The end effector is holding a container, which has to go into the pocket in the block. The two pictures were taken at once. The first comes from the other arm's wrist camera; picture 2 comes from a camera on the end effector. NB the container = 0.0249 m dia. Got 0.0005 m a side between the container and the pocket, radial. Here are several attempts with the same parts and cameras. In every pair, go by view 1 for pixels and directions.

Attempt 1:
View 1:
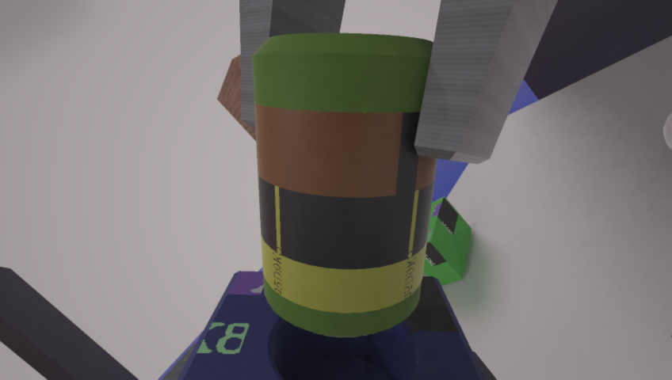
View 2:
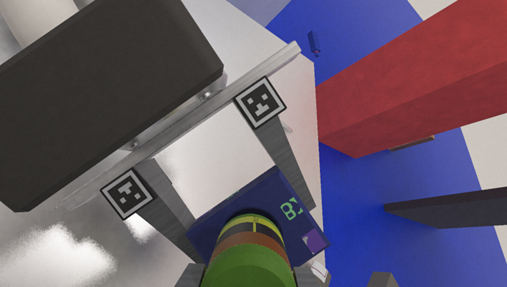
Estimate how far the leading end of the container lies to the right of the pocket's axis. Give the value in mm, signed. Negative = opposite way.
-1.1
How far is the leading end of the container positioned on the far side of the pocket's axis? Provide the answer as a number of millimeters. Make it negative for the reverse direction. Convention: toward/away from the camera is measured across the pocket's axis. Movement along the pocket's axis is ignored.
-1.9
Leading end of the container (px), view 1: [341, 290]
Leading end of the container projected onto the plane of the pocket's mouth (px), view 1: [339, 345]

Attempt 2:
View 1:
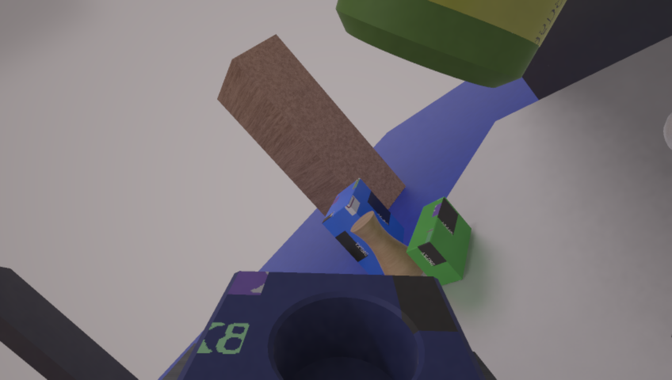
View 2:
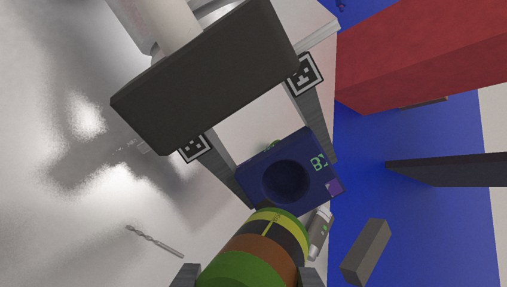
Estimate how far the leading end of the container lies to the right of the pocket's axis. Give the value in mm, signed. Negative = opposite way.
+8.3
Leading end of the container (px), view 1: [419, 57]
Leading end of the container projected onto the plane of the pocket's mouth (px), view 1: [392, 342]

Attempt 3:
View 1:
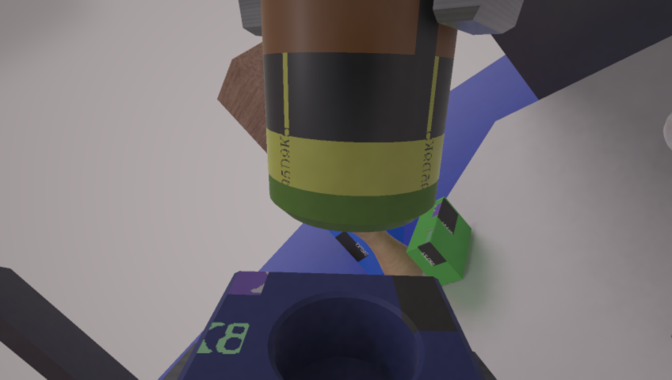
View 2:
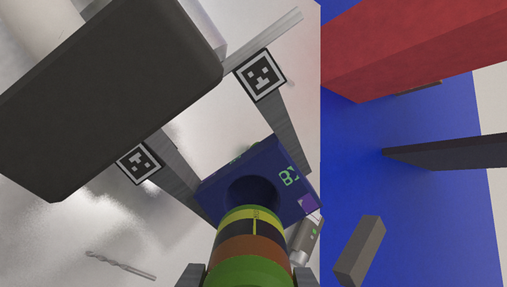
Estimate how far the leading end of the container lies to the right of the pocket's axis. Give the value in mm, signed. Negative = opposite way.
0.0
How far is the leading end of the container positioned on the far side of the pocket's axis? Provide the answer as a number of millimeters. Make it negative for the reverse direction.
0.0
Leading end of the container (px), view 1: [351, 202]
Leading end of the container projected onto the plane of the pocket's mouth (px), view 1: [345, 337]

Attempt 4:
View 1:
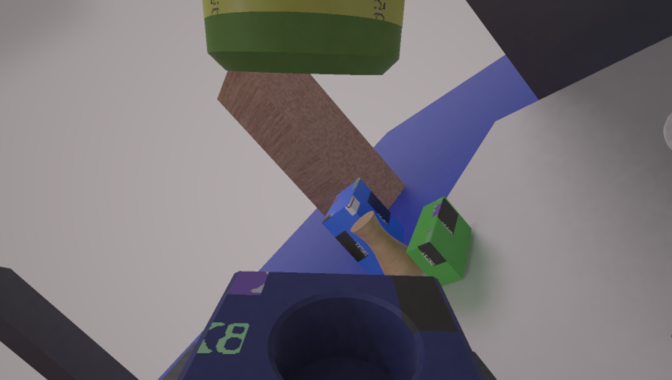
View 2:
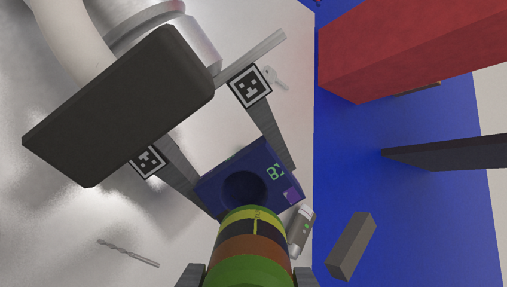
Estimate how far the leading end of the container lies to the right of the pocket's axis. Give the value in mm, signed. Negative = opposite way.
-7.0
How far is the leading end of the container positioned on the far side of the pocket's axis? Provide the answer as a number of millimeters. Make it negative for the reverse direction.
-0.1
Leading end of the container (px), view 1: [305, 72]
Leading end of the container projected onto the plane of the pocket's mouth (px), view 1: [307, 337]

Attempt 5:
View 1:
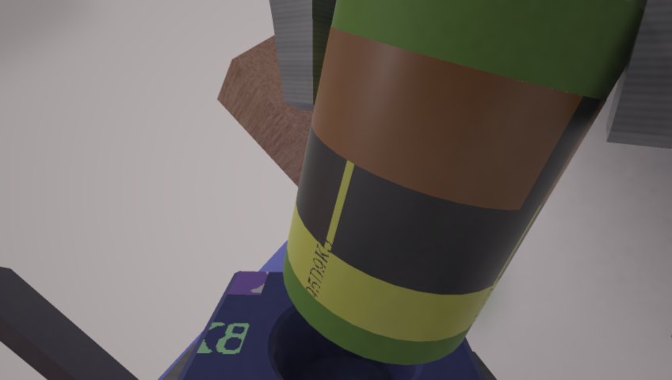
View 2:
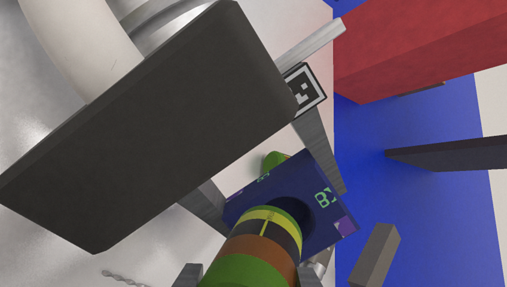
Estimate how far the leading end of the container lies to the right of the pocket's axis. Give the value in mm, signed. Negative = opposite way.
+3.6
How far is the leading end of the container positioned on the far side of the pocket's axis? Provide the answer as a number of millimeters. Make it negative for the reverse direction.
-9.7
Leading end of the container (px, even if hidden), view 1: [372, 288]

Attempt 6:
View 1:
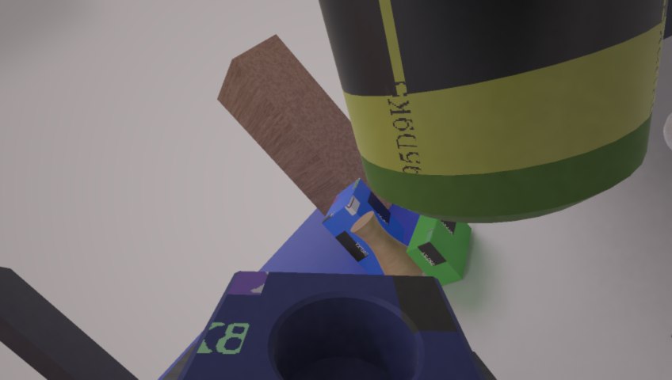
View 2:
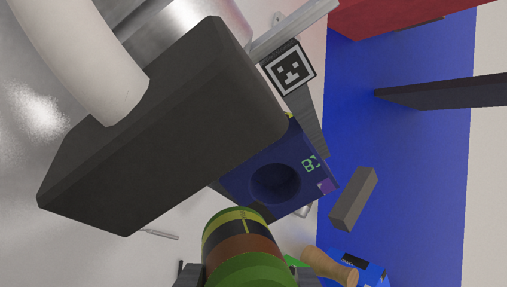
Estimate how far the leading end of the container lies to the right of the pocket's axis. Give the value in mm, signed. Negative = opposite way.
+16.1
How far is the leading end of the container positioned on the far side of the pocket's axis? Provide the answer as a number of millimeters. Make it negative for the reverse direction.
-11.1
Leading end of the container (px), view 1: [485, 166]
